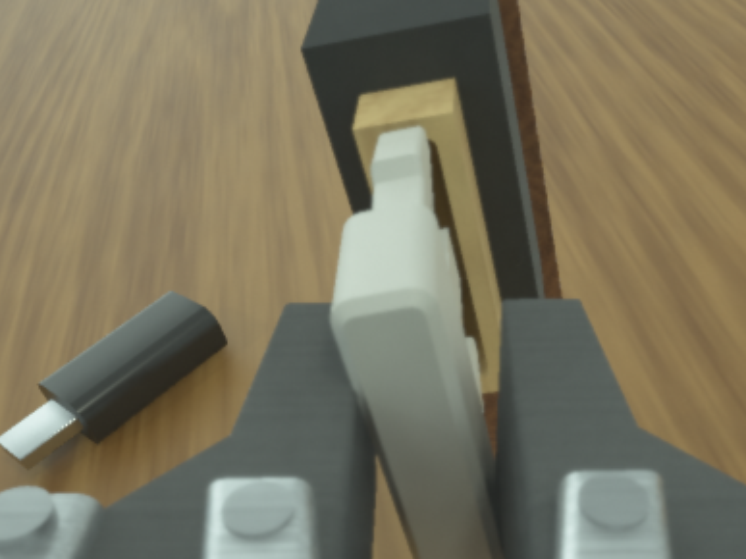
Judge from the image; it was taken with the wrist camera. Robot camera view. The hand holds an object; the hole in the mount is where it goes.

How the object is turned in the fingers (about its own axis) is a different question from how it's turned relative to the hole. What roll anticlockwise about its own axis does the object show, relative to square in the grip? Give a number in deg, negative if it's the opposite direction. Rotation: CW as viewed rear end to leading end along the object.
11
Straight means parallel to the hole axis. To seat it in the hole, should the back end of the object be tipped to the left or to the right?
left
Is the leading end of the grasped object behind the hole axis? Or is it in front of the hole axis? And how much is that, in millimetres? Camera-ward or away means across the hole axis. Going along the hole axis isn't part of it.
in front, 5 mm
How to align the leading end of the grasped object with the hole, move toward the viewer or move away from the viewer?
away
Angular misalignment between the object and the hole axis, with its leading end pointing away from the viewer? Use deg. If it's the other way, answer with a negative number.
4
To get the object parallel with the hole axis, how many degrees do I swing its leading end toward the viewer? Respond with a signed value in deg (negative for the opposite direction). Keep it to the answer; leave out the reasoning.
4
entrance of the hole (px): (441, 274)
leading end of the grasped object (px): (432, 256)
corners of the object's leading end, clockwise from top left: (377, 134), (423, 125), (478, 358), (439, 365)
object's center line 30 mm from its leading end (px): (435, 418)
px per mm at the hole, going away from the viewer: 6.4
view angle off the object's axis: 31 deg
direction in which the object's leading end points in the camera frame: [-0.03, -0.60, 0.80]
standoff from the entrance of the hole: 3 mm
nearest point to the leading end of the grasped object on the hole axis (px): (440, 287)
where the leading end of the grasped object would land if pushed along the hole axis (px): (433, 243)
